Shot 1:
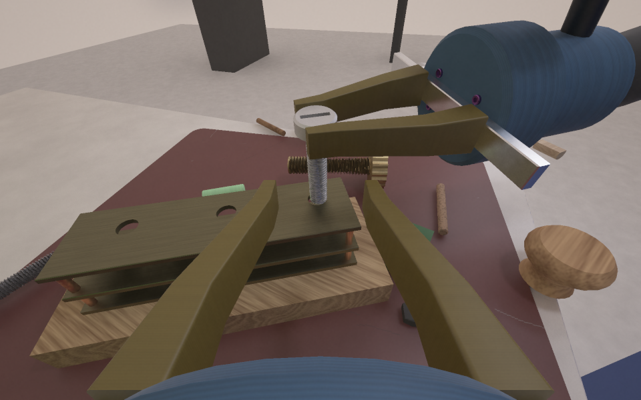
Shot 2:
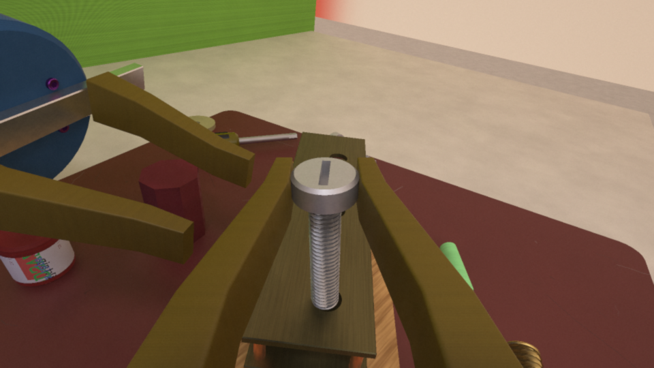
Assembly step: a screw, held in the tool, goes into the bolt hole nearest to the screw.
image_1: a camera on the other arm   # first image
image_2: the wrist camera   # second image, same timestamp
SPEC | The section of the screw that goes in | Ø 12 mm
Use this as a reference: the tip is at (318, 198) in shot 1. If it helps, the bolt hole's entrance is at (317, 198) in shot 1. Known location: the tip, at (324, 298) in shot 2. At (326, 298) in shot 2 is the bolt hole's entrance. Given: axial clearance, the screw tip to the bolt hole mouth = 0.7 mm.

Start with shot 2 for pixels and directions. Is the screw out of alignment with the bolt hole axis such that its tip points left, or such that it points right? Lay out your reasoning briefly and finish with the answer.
Tip at (324, 298)
50 mm back along its center line: (324, 205)
If it were straight, that would be at (338, 207)
The difference has a component of 13.8 px left
At about 2.87 px/mm, that's 13.8 / 2.87 = 4.8 mm
Its top leans asin(4.8 / 50) = 6° that way, so its tip points right
Answer: right
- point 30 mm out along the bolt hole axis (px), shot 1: (315, 162)
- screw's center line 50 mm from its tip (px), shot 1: (316, 137)
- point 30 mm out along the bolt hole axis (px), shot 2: (334, 248)
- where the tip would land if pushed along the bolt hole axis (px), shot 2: (324, 299)
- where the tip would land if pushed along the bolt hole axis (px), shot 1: (318, 199)
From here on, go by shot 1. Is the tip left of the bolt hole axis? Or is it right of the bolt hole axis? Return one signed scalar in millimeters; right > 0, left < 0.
1.0
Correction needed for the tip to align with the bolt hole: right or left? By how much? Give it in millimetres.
left, 1.0 mm
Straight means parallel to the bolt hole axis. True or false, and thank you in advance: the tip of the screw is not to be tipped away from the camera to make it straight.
True
